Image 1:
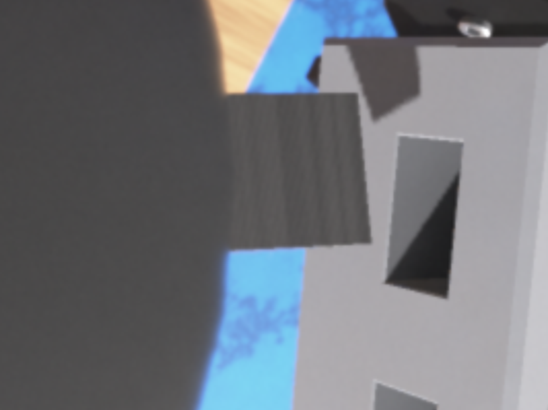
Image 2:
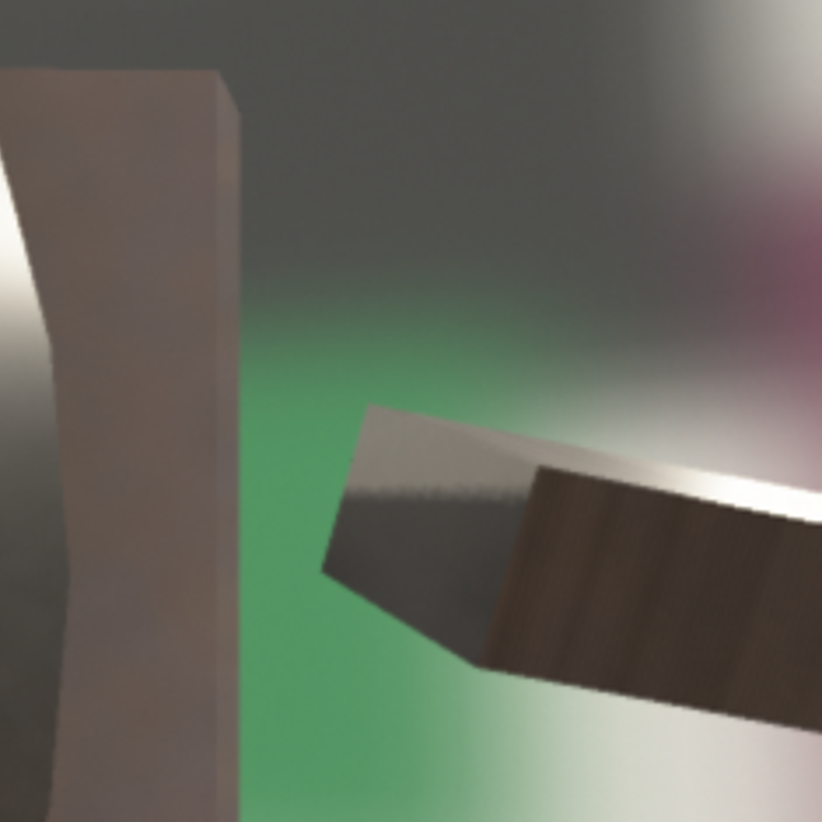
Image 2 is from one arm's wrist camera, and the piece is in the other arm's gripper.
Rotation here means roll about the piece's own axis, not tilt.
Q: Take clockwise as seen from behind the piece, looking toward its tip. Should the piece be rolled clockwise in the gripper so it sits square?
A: Yes
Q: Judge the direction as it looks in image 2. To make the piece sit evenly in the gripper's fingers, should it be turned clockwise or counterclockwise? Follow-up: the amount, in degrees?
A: Counterclockwise, 6 degrees
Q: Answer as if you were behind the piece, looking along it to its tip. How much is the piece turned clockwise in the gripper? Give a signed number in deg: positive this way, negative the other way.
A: -6
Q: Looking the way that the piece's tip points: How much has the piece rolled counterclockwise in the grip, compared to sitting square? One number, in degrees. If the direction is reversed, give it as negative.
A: 6
